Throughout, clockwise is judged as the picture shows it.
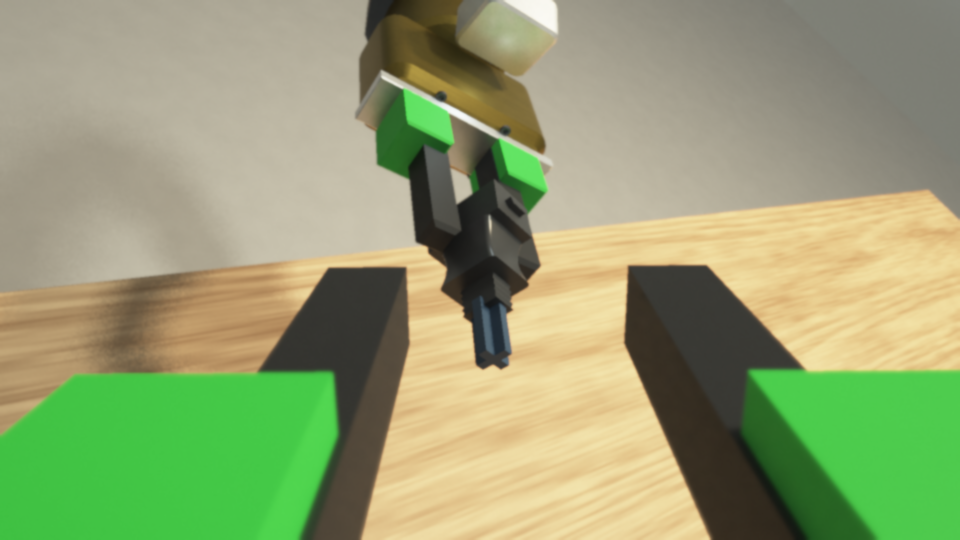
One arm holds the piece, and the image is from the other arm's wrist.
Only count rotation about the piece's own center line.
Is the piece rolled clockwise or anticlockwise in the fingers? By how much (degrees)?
Clockwise, 16°
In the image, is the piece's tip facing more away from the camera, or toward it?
Toward
